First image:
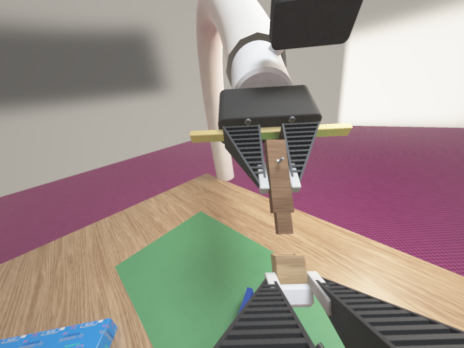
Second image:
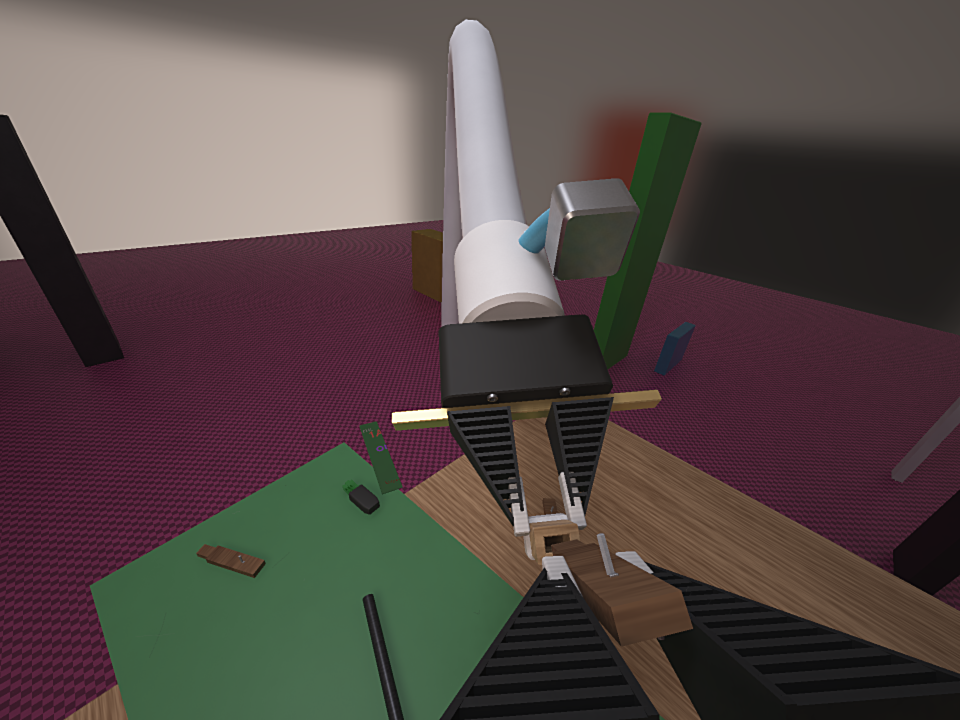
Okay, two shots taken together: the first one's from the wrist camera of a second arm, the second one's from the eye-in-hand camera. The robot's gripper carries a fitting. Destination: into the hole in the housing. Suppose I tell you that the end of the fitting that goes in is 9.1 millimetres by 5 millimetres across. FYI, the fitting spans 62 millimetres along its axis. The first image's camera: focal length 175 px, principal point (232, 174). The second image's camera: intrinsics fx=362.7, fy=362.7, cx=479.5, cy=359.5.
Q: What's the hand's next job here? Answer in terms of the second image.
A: Turn the fitting 6° clockwise, as seen from its rear end. Then push it straight in.
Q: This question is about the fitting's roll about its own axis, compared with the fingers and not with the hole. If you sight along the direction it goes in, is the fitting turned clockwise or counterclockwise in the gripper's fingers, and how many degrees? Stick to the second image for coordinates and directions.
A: Counterclockwise, 8 degrees
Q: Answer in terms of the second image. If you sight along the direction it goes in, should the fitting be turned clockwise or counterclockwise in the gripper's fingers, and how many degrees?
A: Clockwise, 8 degrees
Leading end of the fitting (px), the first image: (284, 234)
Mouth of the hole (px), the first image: (286, 254)
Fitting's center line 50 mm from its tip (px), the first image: (276, 156)
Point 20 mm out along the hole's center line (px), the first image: (282, 218)
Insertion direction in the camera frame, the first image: [0.03, 0.95, -0.30]
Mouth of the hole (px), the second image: (558, 543)
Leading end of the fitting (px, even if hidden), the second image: (565, 549)
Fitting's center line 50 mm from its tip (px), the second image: (625, 597)
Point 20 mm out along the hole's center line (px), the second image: (572, 555)
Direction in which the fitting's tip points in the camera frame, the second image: [-0.02, 0.30, 0.95]
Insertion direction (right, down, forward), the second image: [-0.02, 0.30, 0.95]
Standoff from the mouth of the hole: 11 mm
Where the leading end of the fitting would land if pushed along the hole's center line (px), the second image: (558, 544)
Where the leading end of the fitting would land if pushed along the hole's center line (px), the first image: (286, 254)
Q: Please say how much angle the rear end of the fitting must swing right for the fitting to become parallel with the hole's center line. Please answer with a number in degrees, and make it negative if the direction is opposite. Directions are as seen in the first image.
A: 0
